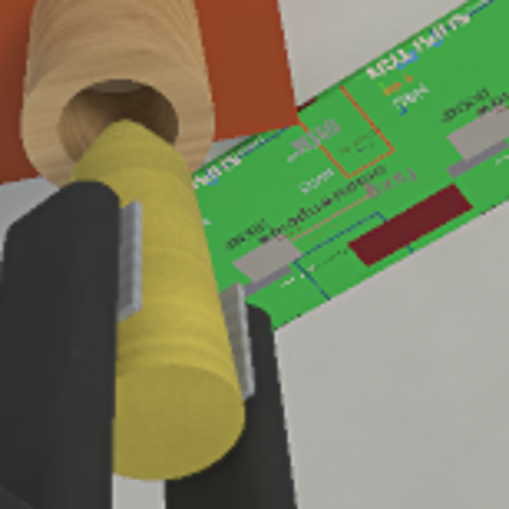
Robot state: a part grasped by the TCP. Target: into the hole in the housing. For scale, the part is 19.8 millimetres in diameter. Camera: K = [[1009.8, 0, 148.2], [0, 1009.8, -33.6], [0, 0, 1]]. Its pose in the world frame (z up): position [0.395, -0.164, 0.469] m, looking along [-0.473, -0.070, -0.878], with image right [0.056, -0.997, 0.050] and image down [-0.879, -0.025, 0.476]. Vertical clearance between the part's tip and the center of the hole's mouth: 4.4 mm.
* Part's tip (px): (124, 142)
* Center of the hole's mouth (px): (118, 129)
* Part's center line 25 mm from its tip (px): (137, 243)
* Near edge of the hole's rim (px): (116, 79)
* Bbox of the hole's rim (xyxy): [58, 79, 178, 175]
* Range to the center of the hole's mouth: 17.7 cm
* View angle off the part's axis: 36.4°
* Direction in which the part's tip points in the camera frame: [-0.10, -0.44, 0.89]
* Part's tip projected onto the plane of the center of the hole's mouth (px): (123, 126)
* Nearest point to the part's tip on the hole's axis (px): (119, 145)
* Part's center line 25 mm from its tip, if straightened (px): (128, 248)
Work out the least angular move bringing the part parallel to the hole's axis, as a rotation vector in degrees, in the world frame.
[-3, -2, 0]
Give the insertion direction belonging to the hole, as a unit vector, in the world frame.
[0.00, 0.00, -1.00]
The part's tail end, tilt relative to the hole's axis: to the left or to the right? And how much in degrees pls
3.1° right
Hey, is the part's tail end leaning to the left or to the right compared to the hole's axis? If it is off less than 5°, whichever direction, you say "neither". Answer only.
neither
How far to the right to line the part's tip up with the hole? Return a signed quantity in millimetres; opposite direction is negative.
-0.9
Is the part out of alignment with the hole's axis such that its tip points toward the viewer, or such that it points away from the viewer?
Away
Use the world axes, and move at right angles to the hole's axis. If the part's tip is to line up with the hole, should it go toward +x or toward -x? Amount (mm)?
0.6 mm -x
